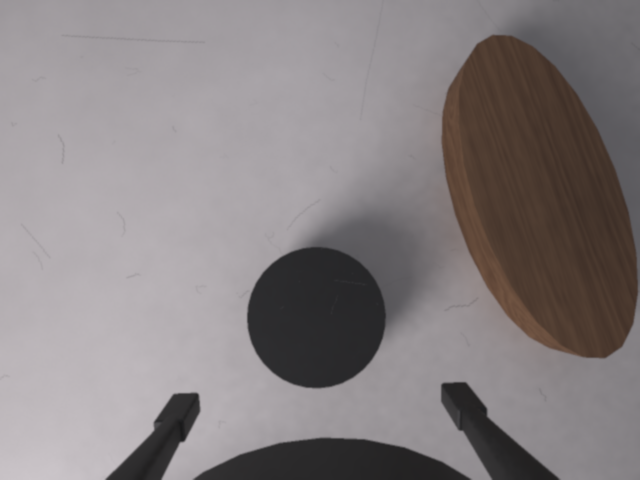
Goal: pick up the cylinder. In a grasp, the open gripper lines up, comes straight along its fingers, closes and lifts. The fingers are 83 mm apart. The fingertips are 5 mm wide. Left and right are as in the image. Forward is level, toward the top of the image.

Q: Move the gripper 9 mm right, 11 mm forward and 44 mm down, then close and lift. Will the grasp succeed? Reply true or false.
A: false

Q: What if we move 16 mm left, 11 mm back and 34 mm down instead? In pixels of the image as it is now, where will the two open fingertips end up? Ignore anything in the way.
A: [186, 404] and [377, 396]

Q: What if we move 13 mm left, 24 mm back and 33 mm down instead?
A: [192, 436] and [386, 428]
